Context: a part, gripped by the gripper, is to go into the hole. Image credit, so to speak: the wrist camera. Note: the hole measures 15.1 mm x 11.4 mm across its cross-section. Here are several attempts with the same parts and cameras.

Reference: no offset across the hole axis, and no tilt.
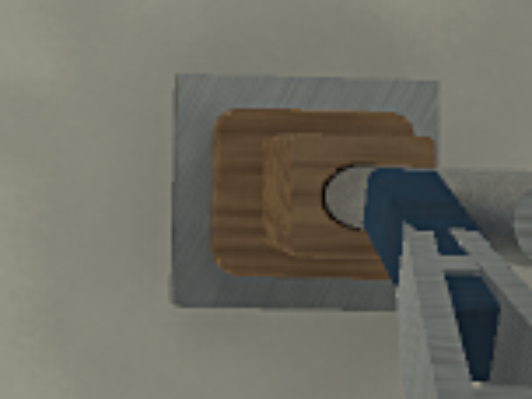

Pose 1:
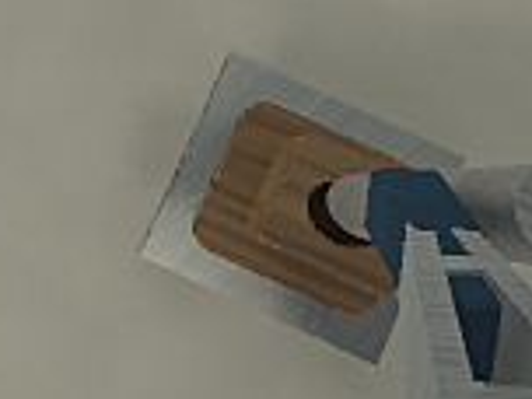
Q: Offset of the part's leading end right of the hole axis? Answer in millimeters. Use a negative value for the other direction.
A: 1.6

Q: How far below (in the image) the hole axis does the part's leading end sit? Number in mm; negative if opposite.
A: -1.5

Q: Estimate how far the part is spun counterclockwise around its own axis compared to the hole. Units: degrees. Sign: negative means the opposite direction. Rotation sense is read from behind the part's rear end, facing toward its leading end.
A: 3

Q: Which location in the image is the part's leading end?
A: (367, 206)

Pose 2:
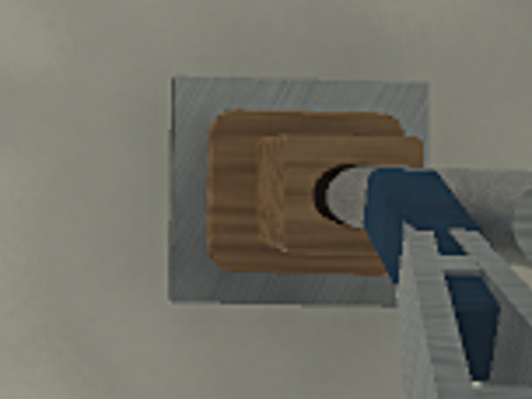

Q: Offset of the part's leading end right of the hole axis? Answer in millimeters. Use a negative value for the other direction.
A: 0.1

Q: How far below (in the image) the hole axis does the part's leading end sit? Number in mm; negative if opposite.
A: 0.0

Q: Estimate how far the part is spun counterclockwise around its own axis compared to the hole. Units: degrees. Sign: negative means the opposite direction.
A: 0

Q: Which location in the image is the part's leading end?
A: (368, 197)

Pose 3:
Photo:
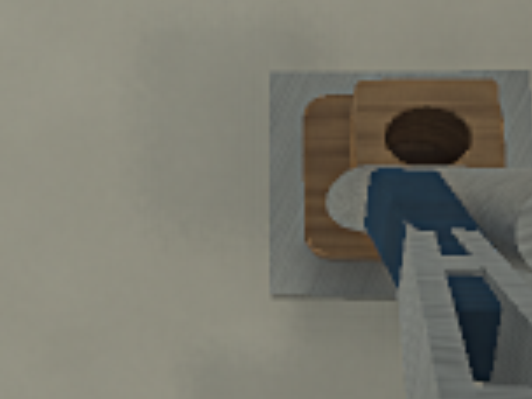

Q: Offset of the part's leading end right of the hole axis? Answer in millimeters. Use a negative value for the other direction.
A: -11.9

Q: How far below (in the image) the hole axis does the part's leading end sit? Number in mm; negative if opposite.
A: 11.6

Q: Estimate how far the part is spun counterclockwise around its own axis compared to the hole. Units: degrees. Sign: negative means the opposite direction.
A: 20

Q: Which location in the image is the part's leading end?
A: (366, 197)

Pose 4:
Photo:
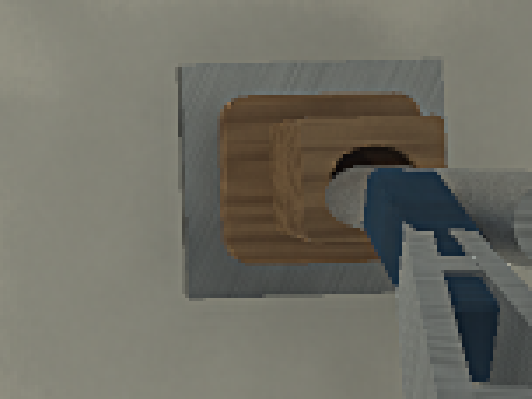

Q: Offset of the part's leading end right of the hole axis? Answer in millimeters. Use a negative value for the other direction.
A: -1.7

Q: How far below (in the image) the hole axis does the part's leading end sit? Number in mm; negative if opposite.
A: 3.3

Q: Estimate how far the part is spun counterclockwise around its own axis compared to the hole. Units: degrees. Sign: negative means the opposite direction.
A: -3

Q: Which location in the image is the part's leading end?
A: (366, 197)

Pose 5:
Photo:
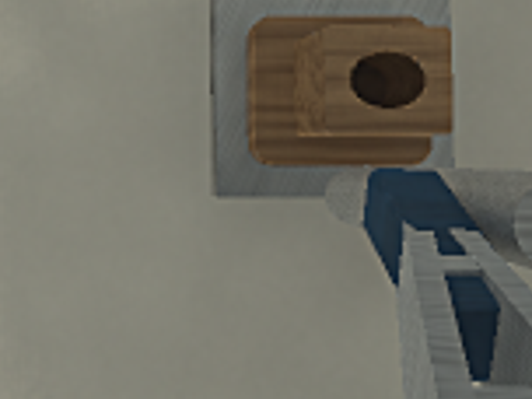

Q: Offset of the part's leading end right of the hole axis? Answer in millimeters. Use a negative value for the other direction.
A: -11.7

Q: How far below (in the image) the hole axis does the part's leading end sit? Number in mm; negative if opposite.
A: 22.2

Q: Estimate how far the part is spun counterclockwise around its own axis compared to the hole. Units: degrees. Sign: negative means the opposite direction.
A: -1

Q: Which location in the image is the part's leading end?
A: (366, 196)

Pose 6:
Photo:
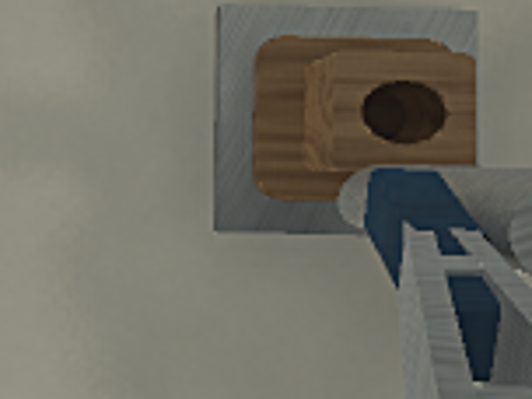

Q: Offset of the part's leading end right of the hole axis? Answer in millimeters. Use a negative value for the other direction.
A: -6.0

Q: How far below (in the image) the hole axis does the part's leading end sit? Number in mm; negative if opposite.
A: 14.9

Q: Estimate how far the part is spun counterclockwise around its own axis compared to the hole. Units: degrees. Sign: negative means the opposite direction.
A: 20

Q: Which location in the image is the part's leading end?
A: (378, 196)

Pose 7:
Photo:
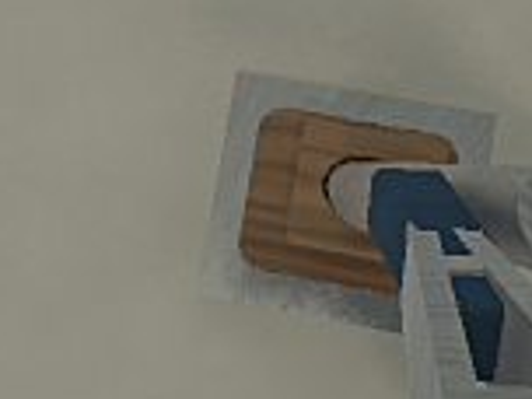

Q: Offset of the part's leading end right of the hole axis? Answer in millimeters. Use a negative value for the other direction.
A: -0.3

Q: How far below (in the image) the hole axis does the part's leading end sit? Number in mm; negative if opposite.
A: 1.7

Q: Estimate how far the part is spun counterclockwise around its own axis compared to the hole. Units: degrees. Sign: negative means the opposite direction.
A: -22

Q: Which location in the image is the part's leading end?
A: (366, 197)
